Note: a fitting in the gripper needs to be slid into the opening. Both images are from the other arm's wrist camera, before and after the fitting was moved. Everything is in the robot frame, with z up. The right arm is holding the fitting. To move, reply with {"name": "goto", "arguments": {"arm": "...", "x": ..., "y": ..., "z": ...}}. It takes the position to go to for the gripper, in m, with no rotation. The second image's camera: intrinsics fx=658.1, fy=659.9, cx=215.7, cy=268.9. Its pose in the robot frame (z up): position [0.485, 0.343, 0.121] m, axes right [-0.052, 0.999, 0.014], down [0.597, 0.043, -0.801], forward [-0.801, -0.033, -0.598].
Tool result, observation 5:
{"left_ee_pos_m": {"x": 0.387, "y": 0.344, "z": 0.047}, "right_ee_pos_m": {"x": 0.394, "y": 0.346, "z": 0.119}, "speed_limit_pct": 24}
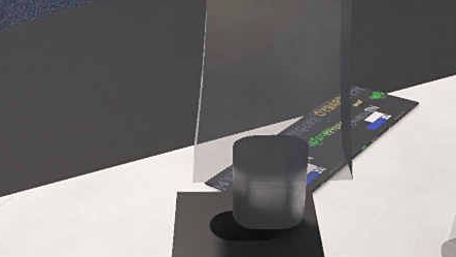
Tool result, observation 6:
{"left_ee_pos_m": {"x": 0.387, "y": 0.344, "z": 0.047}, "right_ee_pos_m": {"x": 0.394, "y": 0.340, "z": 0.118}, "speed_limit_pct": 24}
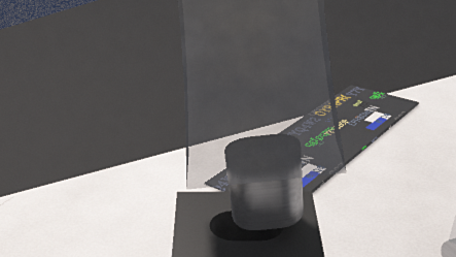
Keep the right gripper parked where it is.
{"name": "goto", "arguments": {"arm": "right", "x": 0.394, "y": 0.340, "z": 0.118}}
